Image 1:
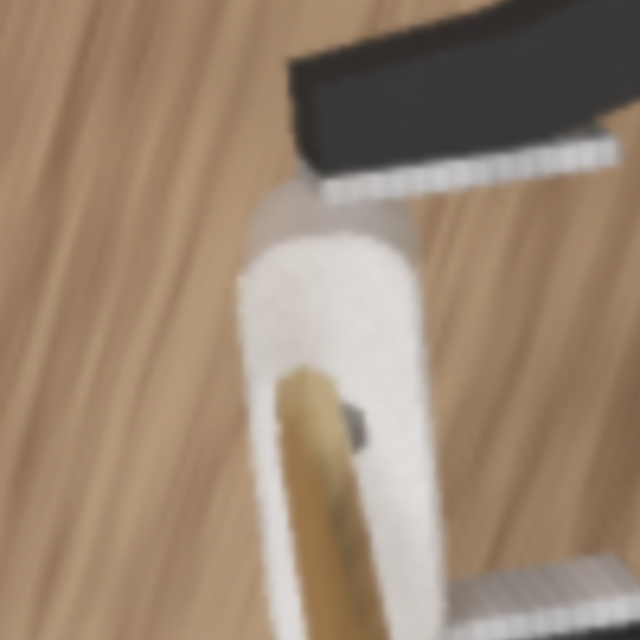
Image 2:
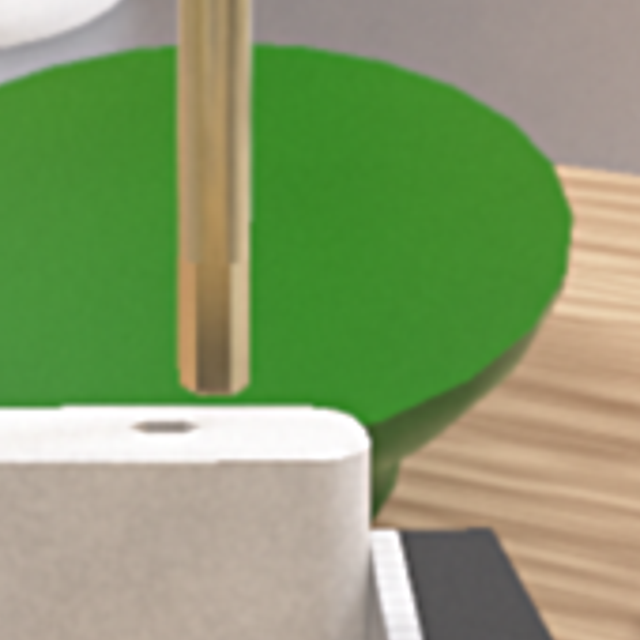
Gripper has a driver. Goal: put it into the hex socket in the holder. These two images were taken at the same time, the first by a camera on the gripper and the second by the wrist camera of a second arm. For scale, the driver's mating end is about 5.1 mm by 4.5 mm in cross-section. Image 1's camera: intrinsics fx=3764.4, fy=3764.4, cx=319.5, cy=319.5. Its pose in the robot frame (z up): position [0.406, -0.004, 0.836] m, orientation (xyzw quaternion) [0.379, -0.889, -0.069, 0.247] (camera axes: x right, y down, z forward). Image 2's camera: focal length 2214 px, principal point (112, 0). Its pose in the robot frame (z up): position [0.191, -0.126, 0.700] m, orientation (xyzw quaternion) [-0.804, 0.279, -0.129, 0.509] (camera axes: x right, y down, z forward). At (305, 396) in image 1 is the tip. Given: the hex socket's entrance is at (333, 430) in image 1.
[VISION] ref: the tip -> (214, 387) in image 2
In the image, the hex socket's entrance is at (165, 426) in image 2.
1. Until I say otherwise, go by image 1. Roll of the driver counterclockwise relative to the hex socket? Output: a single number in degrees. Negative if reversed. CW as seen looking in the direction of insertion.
-3
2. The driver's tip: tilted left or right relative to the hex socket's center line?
left
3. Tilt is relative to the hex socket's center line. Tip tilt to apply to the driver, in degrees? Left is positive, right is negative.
-5°
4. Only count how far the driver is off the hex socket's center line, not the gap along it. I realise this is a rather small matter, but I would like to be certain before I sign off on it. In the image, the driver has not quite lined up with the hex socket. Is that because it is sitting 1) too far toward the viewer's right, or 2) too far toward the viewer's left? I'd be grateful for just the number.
2
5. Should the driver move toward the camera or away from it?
away
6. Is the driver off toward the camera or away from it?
toward
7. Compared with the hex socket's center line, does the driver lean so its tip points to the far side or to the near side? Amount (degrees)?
far side, 1°
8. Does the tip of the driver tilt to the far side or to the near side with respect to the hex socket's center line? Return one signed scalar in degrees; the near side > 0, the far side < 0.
-1
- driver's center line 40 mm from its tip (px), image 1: (341, 598)
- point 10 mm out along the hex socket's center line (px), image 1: (331, 477)
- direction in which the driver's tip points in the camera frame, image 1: [-0.06, -0.30, 0.95]
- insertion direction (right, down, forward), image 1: [0.02, -0.30, 0.95]
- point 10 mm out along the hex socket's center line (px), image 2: (164, 292)
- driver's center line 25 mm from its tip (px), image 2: (214, 55)
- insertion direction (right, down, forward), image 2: [0.01, 1.00, 0.05]
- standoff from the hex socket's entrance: 3 mm
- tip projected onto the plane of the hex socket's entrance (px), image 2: (214, 421)
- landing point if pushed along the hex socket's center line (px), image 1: (306, 385)
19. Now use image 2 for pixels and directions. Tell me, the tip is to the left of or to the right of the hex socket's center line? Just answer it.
right
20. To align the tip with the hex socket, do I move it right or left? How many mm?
left, 4 mm
